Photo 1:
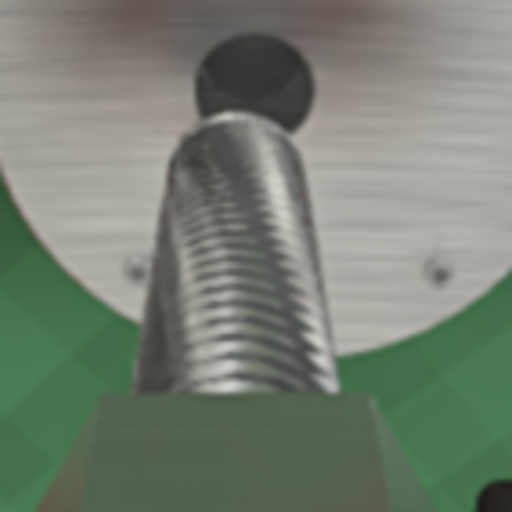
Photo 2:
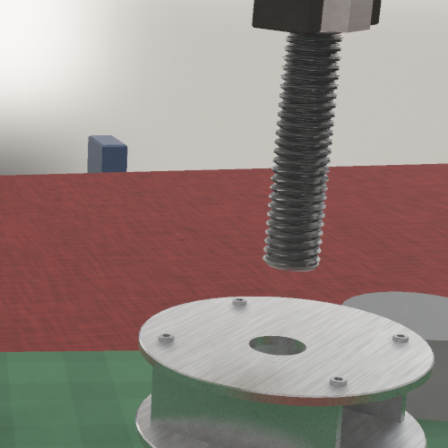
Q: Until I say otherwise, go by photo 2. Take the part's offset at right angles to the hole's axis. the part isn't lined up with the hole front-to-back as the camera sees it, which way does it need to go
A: back, away from the camera
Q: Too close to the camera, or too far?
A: Too close.
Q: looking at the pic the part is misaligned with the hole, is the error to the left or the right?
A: to the right
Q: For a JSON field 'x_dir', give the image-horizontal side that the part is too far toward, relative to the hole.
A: right
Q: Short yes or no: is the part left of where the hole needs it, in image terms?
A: No
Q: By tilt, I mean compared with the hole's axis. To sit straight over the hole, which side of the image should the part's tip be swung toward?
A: Right
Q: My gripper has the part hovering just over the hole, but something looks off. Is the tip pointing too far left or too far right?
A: Too far left.
